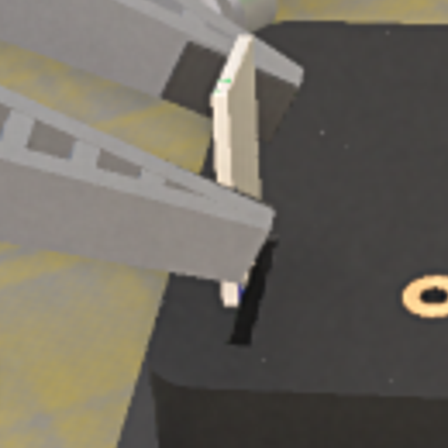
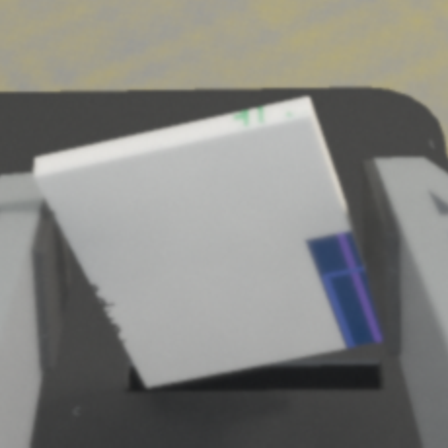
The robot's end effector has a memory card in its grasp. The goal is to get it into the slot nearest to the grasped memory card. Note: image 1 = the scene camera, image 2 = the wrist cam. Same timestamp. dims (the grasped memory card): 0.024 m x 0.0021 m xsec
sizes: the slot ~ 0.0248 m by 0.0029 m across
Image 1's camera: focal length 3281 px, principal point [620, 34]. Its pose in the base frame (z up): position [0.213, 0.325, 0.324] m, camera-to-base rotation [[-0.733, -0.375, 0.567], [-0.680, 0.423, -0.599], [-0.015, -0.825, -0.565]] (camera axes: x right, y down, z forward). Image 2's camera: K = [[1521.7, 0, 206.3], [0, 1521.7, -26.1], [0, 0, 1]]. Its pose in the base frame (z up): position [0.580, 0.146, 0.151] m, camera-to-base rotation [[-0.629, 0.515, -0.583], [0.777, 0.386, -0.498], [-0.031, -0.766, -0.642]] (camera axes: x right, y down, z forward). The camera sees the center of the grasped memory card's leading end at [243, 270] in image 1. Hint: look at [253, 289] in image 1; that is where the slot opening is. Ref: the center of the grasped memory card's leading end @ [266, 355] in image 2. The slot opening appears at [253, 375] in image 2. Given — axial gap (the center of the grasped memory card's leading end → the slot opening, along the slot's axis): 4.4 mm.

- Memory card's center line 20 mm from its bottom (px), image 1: [236, 143]
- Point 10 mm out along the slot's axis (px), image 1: [247, 235]
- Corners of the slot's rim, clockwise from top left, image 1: [257, 236], [277, 237], [248, 344], [228, 343]
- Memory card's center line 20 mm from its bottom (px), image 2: [208, 226]
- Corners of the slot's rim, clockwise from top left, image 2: [129, 364], [378, 362], [380, 386], [127, 389]
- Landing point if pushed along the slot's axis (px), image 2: [266, 382]
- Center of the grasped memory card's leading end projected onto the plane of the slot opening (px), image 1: [245, 294]

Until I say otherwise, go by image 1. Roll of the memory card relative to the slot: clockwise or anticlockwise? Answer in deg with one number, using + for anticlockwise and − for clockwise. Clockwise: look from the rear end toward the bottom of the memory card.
2

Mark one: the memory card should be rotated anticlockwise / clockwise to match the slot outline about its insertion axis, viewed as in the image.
clockwise

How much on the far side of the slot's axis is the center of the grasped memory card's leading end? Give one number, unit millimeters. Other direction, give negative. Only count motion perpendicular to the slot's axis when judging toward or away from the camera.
-1.0

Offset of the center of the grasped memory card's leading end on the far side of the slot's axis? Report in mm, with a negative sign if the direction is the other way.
-1.0

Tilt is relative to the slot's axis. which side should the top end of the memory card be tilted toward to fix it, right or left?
left

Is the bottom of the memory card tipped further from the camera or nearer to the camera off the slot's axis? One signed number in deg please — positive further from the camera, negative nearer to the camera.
-14

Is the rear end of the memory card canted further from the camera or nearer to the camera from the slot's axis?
Further

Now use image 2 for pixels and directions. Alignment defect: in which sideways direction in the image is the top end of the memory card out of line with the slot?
Left

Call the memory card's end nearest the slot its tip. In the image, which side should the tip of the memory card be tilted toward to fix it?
Left
